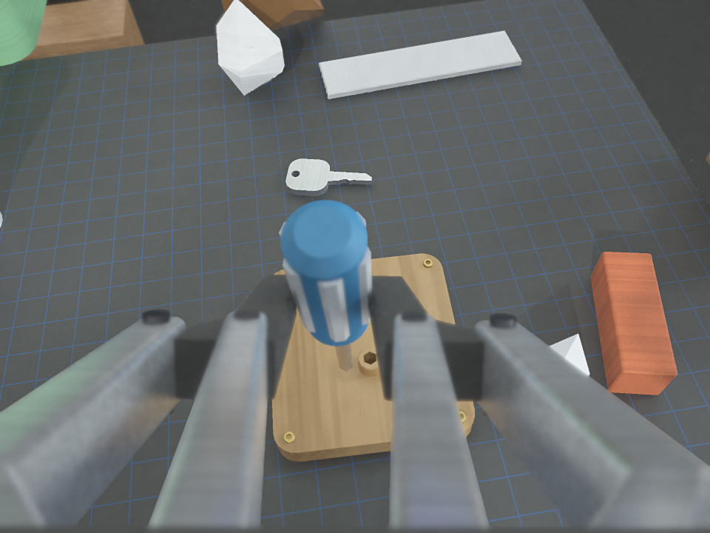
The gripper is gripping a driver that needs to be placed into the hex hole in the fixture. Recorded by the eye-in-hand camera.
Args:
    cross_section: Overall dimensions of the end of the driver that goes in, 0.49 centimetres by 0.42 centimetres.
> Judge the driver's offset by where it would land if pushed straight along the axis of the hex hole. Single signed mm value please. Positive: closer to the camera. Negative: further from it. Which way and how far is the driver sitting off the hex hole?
5.9
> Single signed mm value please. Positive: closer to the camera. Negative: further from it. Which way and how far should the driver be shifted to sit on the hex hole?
-5.9
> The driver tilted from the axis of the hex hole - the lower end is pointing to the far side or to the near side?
far side
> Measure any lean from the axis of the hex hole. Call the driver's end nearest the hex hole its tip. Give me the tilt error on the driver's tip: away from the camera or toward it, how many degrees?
Away from the camera, 10°
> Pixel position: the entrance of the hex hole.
(370, 358)
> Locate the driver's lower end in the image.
(346, 364)
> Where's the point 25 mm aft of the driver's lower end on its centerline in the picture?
(342, 343)
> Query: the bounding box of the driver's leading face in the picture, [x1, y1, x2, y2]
[339, 358, 352, 371]
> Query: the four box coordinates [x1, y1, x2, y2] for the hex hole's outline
[363, 351, 376, 364]
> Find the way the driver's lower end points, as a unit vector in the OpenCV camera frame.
[0.04, 0.40, 0.91]
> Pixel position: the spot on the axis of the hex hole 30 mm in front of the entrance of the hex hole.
(368, 316)
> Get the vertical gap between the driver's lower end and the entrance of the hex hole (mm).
8.5 mm
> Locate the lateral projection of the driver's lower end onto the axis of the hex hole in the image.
(369, 347)
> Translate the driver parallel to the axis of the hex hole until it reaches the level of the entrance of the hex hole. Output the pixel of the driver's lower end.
(347, 375)
